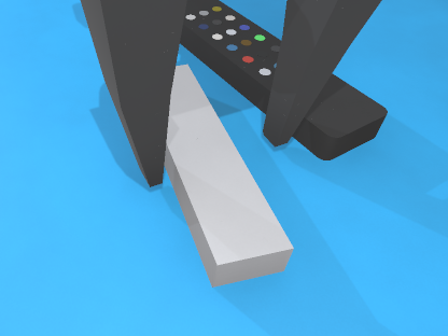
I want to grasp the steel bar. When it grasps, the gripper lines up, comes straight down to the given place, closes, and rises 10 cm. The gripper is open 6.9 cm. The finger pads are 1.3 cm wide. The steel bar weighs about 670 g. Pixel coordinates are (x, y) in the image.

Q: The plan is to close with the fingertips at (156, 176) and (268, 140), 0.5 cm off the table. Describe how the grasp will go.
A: It's held firmly, and lifts cleanly.
